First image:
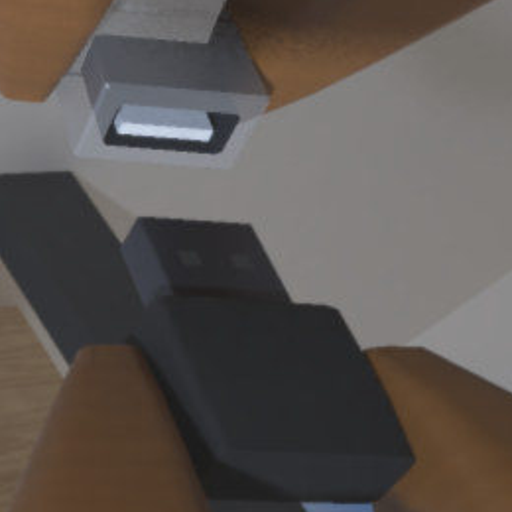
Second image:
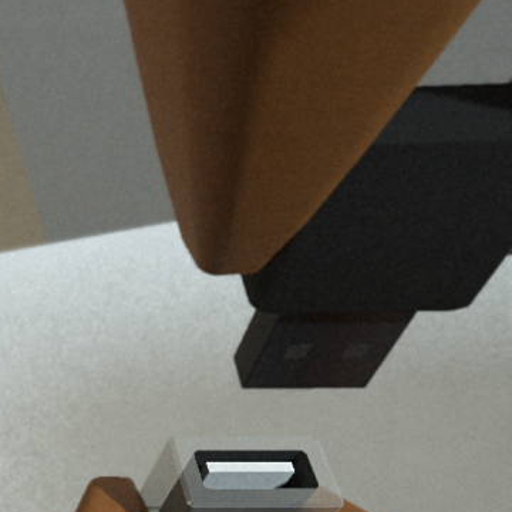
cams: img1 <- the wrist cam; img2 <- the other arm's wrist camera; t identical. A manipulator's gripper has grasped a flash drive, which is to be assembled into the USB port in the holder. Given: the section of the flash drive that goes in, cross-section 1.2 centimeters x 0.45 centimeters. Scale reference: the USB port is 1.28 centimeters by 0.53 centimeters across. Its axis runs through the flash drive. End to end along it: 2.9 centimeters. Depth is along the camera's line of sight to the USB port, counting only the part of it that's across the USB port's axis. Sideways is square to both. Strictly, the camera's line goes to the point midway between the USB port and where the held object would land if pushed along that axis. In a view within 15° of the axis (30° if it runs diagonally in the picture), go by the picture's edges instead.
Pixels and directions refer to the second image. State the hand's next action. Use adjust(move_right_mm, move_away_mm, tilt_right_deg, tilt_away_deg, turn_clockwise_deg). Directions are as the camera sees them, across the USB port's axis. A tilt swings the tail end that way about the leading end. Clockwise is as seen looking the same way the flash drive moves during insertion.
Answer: adjust(2.1, -2.7, 3, 4, -4)
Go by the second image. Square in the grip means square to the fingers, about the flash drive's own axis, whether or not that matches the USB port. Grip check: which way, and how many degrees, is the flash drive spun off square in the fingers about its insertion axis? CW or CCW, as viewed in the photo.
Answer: CW 10°
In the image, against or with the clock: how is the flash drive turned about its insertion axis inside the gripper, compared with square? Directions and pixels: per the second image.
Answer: with the clock
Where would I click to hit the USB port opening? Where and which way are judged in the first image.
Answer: [170, 130]
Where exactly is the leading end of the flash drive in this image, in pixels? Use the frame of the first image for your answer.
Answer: [184, 235]
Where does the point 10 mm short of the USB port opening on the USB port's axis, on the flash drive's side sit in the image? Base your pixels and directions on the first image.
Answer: [195, 196]
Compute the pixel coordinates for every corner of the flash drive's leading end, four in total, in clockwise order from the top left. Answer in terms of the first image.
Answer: [137, 214], [251, 222], [229, 255], [118, 247]
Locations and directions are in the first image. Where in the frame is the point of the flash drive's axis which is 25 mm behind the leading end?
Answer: [282, 438]
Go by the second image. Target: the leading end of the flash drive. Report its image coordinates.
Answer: [297, 373]
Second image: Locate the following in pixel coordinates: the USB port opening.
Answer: [255, 469]
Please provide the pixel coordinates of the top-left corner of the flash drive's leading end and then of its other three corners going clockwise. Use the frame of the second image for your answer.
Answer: [231, 357], [353, 355], [366, 389], [241, 390]
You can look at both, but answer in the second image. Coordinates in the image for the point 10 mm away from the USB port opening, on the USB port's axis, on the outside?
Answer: [297, 411]
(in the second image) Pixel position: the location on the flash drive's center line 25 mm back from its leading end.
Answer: [419, 160]
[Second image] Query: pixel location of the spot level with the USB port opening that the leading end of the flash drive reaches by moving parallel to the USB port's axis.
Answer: [248, 444]
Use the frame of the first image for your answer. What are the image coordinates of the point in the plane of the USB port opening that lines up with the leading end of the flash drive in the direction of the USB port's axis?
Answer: [156, 155]
